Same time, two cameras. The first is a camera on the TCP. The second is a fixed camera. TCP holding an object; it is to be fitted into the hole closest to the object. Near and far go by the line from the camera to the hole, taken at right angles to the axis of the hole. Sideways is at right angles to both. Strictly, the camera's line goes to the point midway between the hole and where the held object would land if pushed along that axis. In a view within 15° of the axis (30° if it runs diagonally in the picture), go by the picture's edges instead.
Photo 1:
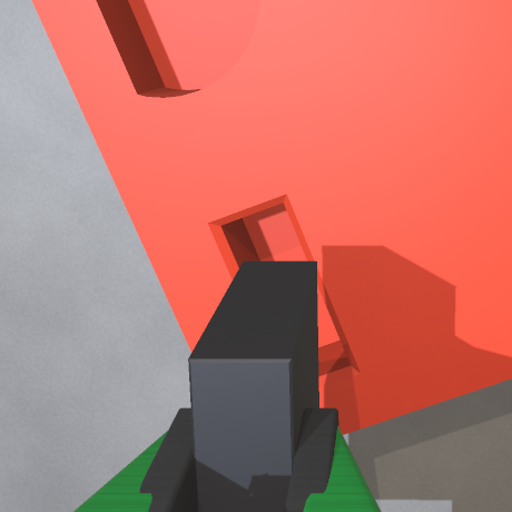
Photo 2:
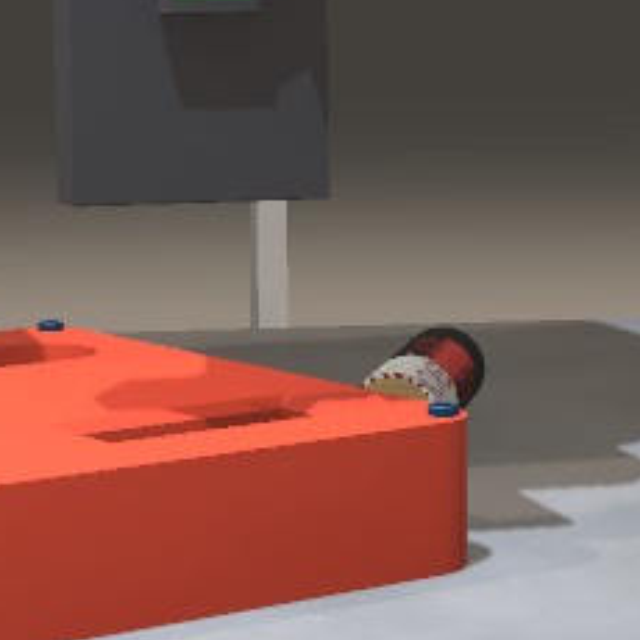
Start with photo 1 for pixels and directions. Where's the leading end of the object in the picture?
[283, 363]
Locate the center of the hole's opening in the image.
[285, 299]
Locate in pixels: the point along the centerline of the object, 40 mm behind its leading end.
[248, 487]
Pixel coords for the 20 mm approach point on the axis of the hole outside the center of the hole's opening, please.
[271, 333]
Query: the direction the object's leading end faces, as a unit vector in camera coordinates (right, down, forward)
[0.00, -0.20, 0.98]
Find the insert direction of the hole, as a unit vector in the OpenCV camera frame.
[0.03, -0.20, 0.98]
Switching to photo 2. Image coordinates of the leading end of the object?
[192, 200]
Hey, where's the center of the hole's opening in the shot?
[202, 417]
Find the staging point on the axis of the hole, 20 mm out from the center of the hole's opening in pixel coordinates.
[200, 293]
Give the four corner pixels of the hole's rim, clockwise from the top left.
[59, 424], [282, 396], [341, 409], [114, 440]
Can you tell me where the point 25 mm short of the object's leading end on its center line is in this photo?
[189, 44]
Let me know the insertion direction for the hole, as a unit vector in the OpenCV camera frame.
[0.02, 0.99, 0.12]
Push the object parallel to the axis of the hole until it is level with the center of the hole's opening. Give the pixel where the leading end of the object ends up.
[194, 412]
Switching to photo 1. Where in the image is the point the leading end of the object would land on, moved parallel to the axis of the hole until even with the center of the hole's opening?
[305, 299]
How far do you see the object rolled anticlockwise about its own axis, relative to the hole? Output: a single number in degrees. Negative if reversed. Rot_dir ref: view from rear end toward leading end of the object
-20.8
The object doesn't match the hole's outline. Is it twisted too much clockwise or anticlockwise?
clockwise
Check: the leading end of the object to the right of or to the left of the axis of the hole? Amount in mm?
Right, 4 mm
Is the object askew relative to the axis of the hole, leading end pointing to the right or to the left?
Left
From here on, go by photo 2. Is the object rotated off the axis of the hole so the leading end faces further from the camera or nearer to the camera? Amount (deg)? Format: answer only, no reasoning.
Nearer, 1.7 deg
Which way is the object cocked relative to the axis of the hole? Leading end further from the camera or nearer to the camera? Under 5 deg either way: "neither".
neither
